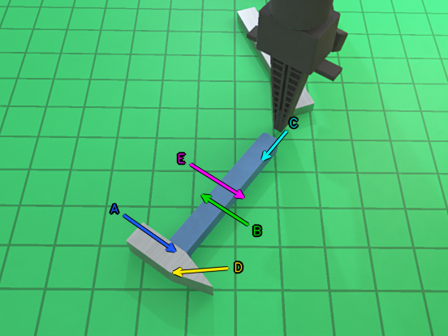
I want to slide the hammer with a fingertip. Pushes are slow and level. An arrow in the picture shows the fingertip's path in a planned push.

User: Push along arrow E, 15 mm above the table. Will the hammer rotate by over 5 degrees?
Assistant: Yes

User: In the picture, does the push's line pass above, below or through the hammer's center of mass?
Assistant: Above it

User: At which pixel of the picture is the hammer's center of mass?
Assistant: (173, 250)

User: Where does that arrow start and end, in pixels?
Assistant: From (191, 164) to (242, 197)
